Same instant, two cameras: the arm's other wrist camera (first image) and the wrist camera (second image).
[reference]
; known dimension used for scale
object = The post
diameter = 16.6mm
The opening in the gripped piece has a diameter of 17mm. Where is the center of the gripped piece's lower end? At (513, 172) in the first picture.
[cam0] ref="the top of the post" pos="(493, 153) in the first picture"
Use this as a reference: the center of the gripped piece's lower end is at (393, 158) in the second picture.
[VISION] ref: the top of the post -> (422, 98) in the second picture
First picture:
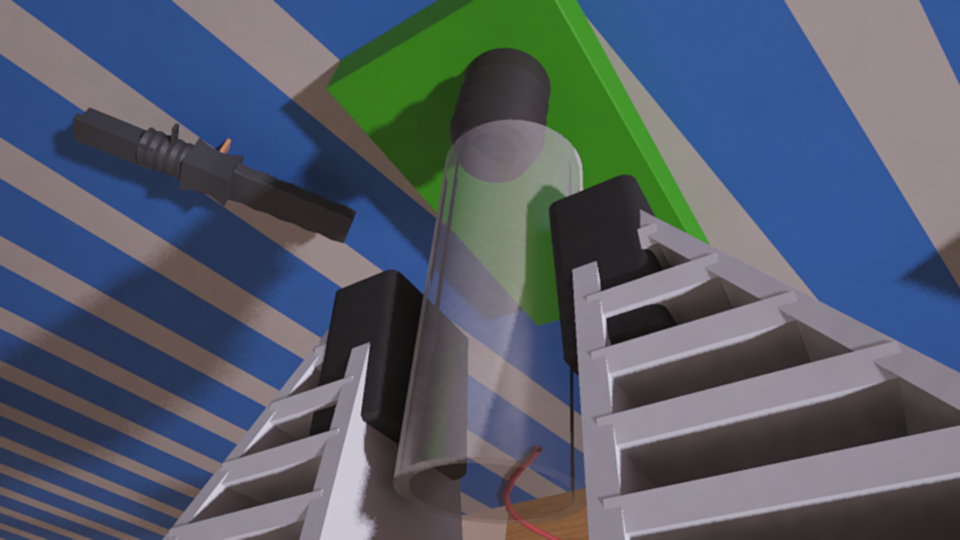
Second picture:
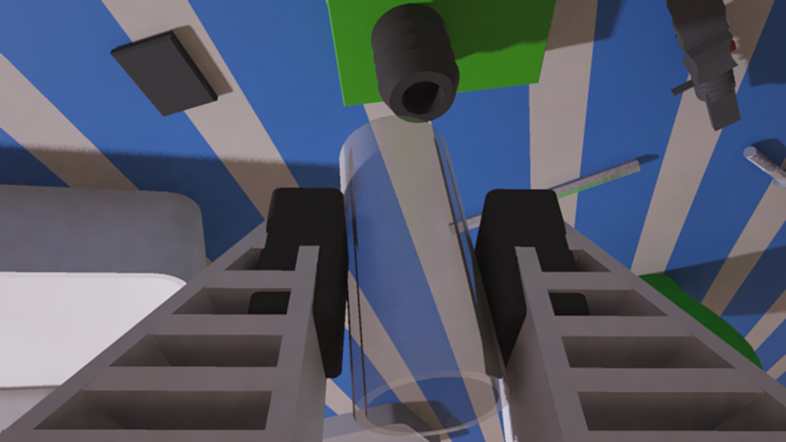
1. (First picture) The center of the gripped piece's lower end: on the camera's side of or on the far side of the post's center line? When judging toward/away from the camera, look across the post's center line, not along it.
Camera's side

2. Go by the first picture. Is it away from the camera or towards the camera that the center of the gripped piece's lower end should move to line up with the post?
Away

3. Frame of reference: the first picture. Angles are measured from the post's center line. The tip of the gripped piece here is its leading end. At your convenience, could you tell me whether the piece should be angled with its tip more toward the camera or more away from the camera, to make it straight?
Away

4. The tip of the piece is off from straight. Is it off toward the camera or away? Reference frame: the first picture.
toward

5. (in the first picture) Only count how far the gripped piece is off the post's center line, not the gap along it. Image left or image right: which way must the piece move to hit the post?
Image left

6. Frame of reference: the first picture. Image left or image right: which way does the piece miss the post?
Image right

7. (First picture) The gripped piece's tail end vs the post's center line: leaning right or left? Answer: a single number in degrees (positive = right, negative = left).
4.0

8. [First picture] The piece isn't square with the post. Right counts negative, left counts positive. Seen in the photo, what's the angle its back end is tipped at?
-4.0°
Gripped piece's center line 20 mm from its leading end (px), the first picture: (505, 281)
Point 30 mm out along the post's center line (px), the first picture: (464, 289)
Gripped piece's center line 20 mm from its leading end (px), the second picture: (406, 241)
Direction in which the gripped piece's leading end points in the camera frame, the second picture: [-0.10, -0.75, 0.66]
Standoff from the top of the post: 12.2 mm
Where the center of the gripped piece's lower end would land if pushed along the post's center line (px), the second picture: (386, 113)
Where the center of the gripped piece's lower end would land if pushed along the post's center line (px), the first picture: (521, 123)

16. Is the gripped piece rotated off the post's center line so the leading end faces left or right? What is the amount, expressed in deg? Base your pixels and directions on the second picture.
0.2° right

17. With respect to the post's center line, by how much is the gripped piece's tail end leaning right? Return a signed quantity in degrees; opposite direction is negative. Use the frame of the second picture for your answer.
-0.2

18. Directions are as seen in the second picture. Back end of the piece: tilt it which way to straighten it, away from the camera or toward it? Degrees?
Away from the camera, 5.3°

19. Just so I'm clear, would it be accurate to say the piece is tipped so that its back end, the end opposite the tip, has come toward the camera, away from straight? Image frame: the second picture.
Yes
